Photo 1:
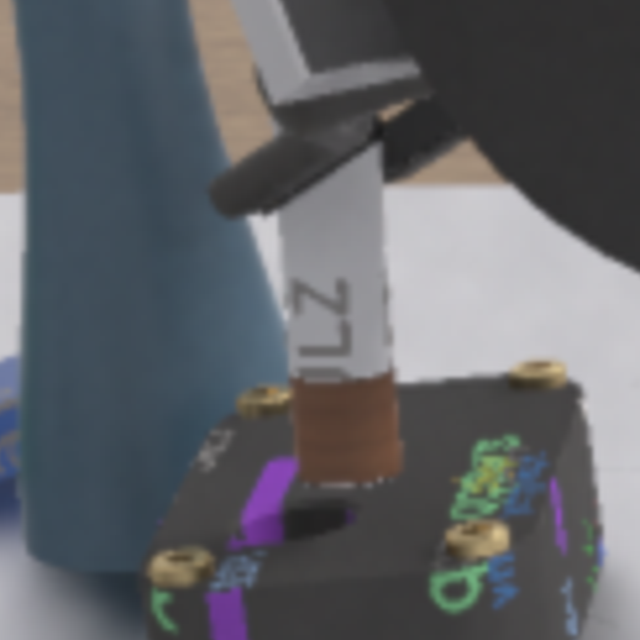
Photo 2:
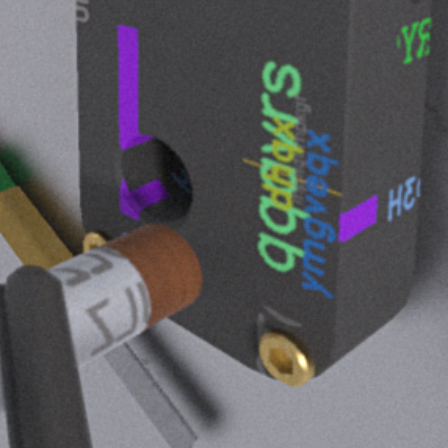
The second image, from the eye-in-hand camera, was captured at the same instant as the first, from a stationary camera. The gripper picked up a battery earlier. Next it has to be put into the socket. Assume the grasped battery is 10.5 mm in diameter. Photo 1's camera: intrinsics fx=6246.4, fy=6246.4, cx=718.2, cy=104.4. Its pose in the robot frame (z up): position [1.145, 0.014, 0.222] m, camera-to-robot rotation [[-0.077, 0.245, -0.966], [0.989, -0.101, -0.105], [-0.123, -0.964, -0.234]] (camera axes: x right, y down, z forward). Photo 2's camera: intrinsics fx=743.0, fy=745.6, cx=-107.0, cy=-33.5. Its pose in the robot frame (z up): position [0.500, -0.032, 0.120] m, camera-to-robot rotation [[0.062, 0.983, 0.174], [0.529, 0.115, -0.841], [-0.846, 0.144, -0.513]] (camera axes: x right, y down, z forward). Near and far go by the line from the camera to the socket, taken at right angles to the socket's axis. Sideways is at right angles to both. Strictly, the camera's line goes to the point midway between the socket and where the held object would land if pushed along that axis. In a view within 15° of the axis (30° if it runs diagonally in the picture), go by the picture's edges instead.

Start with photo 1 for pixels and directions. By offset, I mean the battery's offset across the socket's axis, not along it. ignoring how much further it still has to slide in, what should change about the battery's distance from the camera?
make it farther
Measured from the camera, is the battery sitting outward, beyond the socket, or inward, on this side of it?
Inward
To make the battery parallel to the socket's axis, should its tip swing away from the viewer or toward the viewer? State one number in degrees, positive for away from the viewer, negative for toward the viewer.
3
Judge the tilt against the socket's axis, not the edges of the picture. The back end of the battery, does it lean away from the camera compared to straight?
Yes
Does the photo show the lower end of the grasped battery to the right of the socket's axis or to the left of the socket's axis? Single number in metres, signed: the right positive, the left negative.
0.0061
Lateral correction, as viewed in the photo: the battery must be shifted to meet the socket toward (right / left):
Left
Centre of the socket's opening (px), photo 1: (294, 519)
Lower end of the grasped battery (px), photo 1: (349, 475)
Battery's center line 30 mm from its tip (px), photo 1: (328, 179)
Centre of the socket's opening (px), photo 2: (151, 179)
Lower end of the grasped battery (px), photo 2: (167, 263)
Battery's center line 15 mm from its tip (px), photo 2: (91, 302)
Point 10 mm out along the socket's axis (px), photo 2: (102, 201)
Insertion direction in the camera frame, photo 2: [0.85, -0.14, 0.51]
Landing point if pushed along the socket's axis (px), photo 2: (196, 247)
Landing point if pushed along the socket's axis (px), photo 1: (357, 534)
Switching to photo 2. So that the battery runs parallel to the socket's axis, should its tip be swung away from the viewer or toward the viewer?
Toward
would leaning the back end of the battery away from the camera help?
yes
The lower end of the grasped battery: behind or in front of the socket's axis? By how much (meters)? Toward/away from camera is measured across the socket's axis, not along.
In front, 0.0011 m
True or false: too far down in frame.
True
